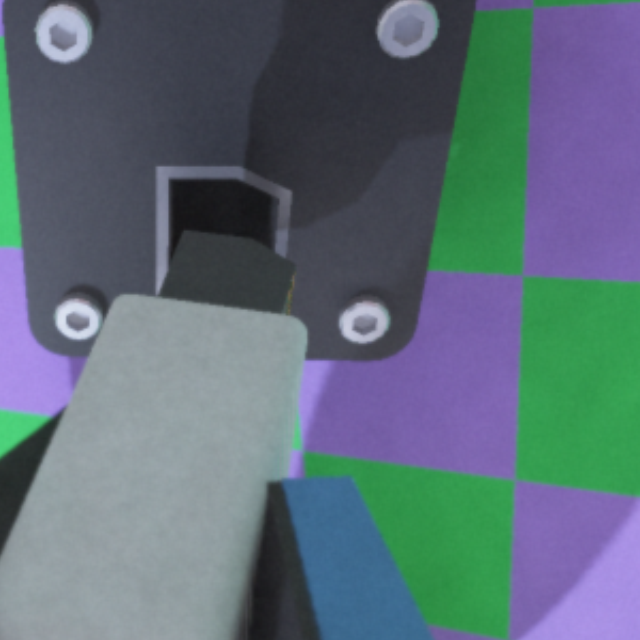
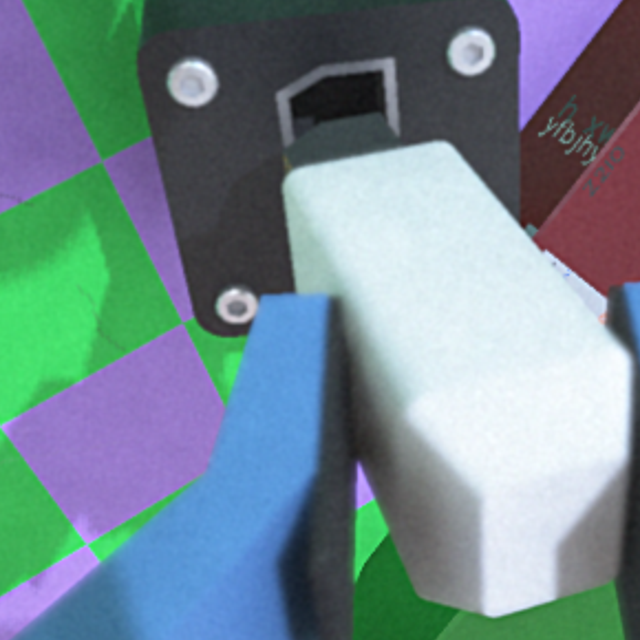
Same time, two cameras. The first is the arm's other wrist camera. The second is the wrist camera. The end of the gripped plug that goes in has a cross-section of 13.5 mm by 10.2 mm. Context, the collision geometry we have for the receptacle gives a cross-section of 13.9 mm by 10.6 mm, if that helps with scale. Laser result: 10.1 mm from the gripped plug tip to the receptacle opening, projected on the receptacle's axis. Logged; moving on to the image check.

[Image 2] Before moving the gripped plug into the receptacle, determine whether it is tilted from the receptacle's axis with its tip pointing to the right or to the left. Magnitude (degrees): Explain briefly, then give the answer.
Tip at (336, 181)
50 mm back along its center line: (526, 494)
If it were straight, that would be at (396, 550)
The difference has a component of 137.8 px to the right
At about 14.49 px/mm, that's 137.8 / 14.49 = 9.5 mm
Its back end leans asin(9.5 / 50) = 11° that way, so its tip points to the left
=> left, 11°
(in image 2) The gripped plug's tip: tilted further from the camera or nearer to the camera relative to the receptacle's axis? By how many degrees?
further, 3°
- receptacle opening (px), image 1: (221, 243)
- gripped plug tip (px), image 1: (235, 299)
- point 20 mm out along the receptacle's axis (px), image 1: (219, 360)
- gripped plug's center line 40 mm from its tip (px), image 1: (128, 623)
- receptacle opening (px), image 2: (341, 133)
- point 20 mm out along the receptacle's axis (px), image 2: (359, 232)
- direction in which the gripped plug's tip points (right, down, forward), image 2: [-0.32, -0.56, 0.76]
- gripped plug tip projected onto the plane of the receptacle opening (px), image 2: (328, 134)
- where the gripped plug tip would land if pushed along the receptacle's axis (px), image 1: (235, 243)
